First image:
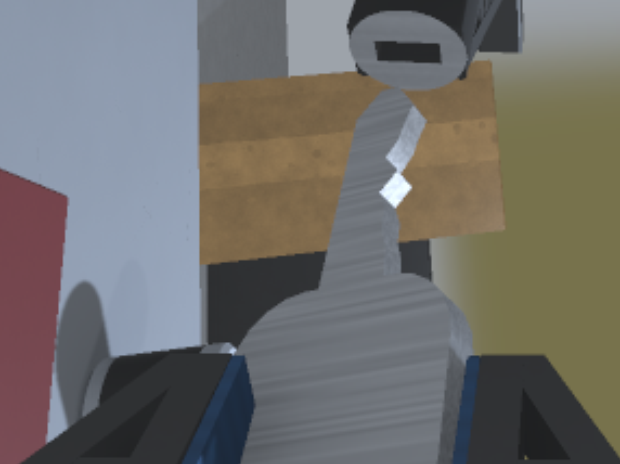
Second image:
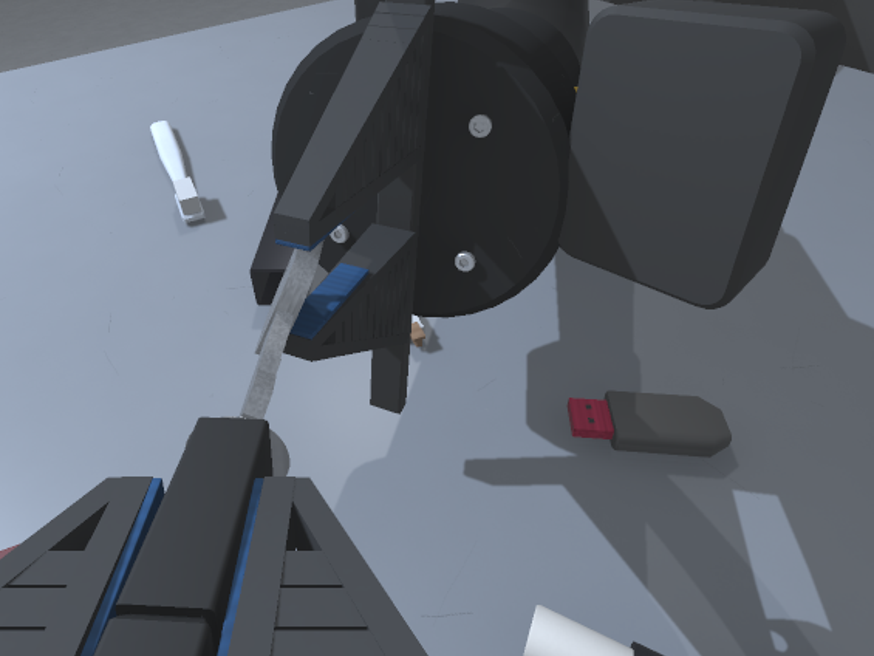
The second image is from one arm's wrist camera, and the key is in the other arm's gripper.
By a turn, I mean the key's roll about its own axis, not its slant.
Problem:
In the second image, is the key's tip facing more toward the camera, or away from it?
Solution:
Toward
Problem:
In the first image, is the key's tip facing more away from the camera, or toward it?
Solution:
Away
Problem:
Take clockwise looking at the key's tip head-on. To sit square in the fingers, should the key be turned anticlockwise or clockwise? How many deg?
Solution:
22° anticlockwise
